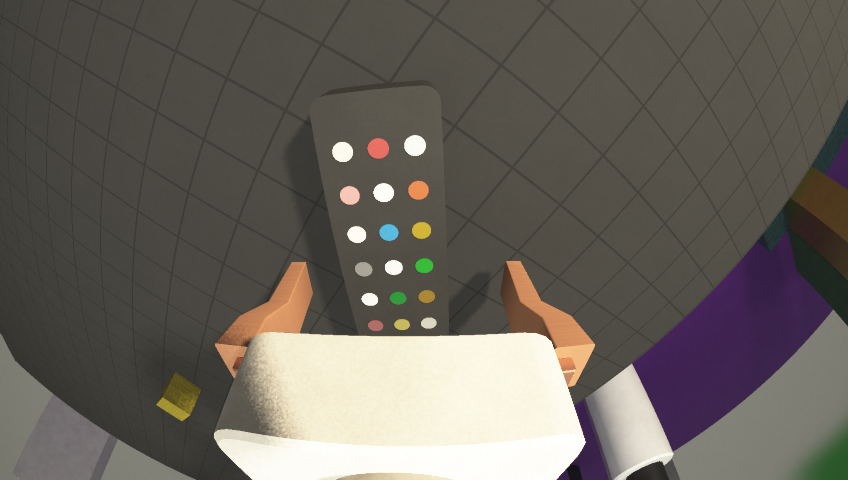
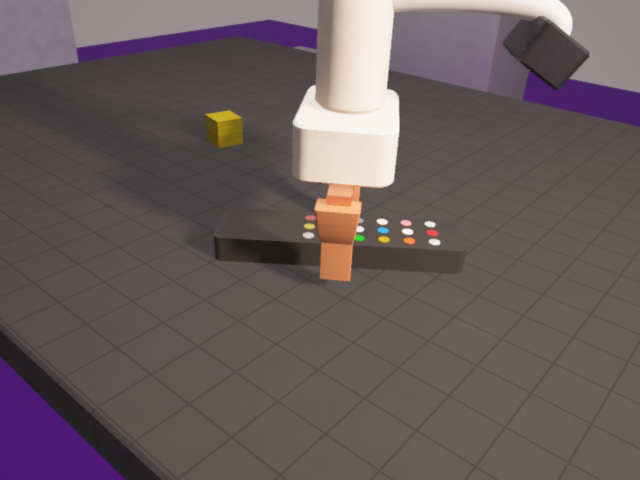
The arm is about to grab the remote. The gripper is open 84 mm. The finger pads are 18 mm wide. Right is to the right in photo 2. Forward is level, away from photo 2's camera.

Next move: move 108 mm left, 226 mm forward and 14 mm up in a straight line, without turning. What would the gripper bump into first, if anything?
The remote
